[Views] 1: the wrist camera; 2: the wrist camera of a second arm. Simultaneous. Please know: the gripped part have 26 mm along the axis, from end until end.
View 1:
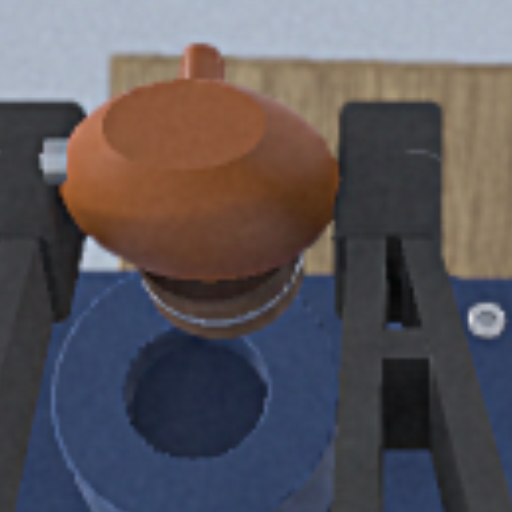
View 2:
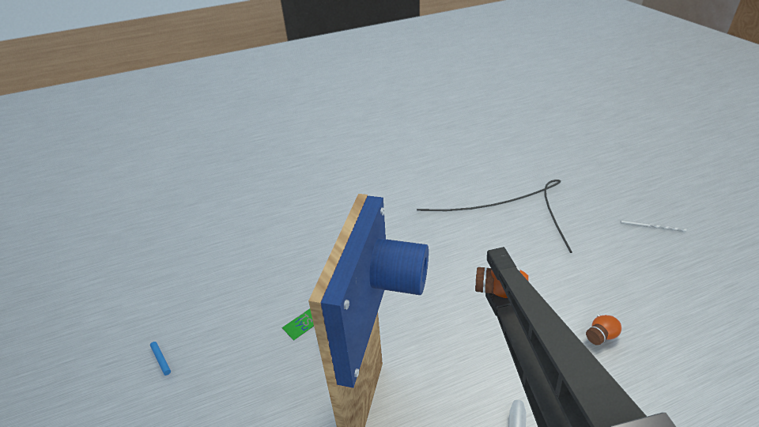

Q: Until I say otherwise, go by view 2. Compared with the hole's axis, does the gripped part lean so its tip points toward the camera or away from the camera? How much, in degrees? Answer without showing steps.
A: Away, 2 degrees
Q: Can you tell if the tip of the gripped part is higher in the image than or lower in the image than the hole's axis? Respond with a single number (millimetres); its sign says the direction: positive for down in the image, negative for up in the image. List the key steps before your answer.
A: Tip at (476, 279), hole at (424, 269)
Gap along the axis ≈ 27.5 mm
Pushed straight in, it lands at (425, 272)
Its miss has a component of 2.0 px down in the image
Scale that way ≈ 1.85 px/mm
Offset = 2.0 / 1.85 = 1.1 mm
So: 1.1
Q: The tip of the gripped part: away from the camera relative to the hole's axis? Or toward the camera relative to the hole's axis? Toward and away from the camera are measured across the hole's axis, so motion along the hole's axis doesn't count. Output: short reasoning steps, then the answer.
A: View 2: tip at (476, 279), hole at (424, 269)
View 1: tip at (225, 264), hole at (196, 390)
Let g be the gap along the axis, d the offset away from view 2's camera, and s the offset downward in view 2
s ≈ 1.1 mm
In view 2 it looks 27.9 mm out along the axis: 0.99 g + 0.12 d = 27.9
In view 1 it looks 4.5 mm across the axis (right is positive): 0.88 d + 0.48 s = 4.5
Solving: g = 27.6 mm, d = 4.5 mm
So: Away
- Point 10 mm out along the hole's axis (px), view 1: (189, 357)
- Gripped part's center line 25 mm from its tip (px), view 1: (186, 132)
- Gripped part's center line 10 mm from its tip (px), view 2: (495, 281)
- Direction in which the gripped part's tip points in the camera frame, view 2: [-0.96, -0.07, 0.25]
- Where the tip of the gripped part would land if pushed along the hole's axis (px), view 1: (239, 367)
